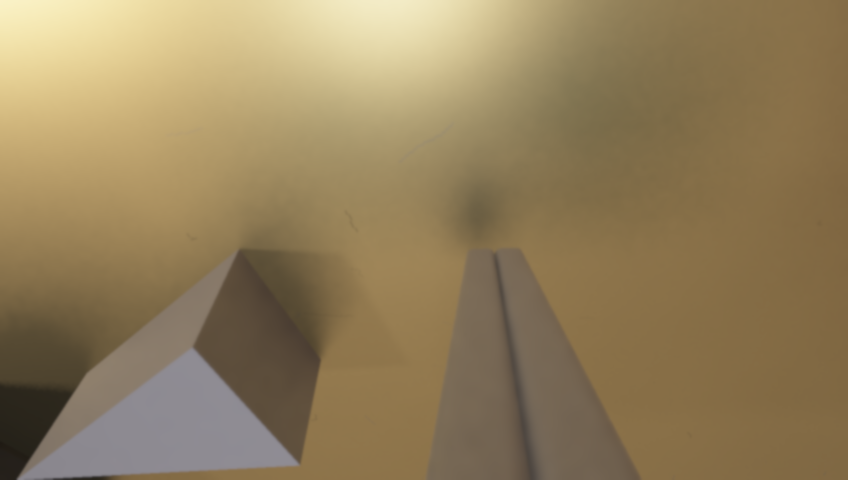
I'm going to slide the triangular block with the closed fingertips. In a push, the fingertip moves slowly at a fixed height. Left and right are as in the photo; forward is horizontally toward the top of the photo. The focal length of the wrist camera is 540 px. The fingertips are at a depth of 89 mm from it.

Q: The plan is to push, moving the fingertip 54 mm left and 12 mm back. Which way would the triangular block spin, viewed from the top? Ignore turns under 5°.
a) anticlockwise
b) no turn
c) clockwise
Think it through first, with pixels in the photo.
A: The push goes from (491, 282) to (179, 336).
In the photo, it goes mostly left.
The center of mass is at (193, 378). Projected to the push's height, it's at (194, 374).
The push's line passes above the center of mass.
Pushing left, above the center of mass, turns it counterclockwise.
Answer: a
